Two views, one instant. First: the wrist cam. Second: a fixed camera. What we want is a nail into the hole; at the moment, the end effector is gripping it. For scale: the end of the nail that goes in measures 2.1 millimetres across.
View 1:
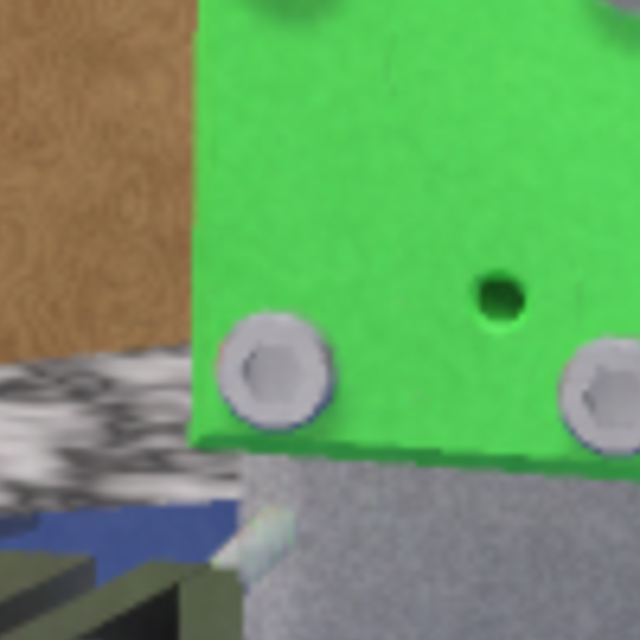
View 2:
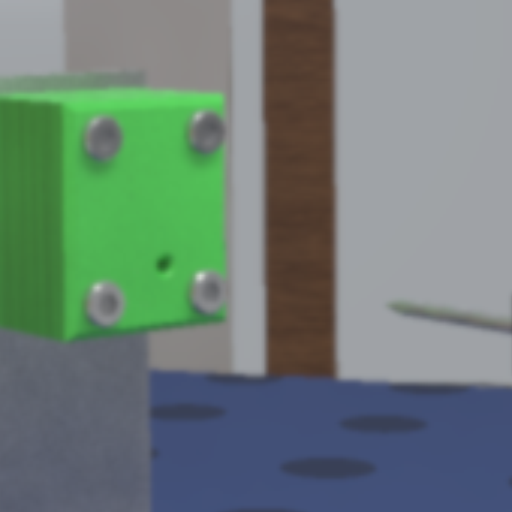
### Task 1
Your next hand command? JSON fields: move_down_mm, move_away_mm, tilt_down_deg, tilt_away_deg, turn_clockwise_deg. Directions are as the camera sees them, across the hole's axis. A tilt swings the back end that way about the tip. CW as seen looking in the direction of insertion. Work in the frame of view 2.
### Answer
{"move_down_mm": -0.2, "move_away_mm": 0.1, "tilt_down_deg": 0, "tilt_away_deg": 0, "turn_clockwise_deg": 0}
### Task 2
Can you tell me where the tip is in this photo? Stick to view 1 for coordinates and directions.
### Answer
[291, 513]
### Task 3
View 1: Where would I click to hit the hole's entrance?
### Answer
[498, 302]
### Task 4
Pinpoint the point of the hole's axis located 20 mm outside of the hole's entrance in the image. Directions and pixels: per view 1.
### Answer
[429, 373]
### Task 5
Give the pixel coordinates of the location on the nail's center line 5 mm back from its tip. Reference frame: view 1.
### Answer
[265, 540]
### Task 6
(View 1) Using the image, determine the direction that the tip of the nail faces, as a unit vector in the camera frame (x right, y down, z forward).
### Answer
[0.05, -0.24, 0.97]
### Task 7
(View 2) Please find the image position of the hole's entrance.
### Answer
[165, 265]
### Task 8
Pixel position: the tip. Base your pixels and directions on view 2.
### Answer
[386, 304]
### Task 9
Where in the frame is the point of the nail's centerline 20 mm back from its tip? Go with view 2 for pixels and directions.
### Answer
[491, 322]
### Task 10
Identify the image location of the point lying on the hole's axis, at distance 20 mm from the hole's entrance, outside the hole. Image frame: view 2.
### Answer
[246, 279]
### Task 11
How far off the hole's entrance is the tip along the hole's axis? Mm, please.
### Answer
50.8 mm
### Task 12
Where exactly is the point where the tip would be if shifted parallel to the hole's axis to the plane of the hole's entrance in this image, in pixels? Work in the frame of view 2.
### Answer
[164, 266]
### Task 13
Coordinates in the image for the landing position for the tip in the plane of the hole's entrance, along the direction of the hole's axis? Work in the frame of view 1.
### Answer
[495, 304]
